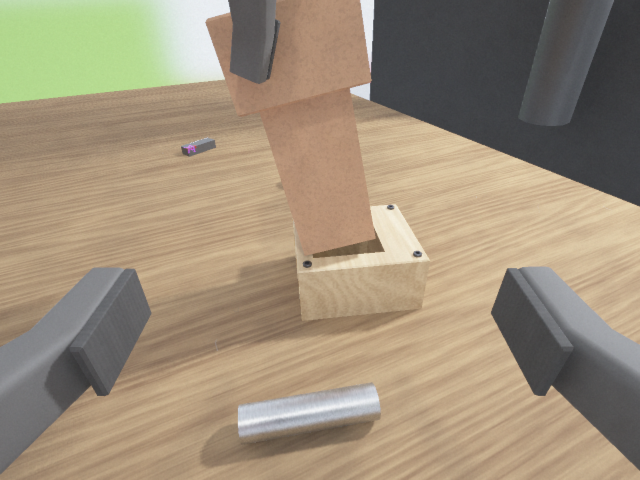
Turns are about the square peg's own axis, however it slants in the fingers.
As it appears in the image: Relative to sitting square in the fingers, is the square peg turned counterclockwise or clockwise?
Counterclockwise

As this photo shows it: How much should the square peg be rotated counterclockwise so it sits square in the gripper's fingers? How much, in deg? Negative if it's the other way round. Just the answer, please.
-24

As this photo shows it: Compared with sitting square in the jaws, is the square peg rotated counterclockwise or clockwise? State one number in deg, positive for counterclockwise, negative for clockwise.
+24

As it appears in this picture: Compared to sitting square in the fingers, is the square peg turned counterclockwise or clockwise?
Counterclockwise

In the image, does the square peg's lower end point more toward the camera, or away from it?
Away
